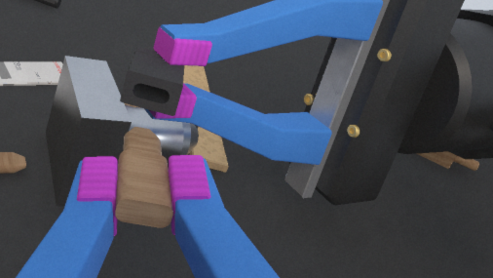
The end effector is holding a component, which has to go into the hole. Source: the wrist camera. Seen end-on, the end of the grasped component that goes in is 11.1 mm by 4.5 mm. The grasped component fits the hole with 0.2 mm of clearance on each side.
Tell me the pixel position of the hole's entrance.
x=151, y=93
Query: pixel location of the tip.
x=141, y=131
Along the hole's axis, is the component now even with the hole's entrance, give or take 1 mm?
yes
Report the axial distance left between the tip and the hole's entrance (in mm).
0.5 mm
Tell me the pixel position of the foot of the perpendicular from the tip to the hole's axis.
x=150, y=94
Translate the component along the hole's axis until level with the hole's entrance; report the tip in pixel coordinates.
x=142, y=130
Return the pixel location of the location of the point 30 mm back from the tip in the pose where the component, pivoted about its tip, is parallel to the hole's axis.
x=128, y=189
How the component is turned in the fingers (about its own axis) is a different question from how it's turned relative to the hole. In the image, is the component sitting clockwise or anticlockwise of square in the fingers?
clockwise
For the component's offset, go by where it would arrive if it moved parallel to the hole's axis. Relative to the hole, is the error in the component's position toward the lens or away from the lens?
Away from the lens
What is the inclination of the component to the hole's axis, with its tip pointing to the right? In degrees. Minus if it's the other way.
-8
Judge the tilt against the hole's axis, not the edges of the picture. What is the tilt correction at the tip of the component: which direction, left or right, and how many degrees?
Right, 8°
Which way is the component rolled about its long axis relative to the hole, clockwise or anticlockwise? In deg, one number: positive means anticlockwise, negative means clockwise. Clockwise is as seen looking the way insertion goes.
1
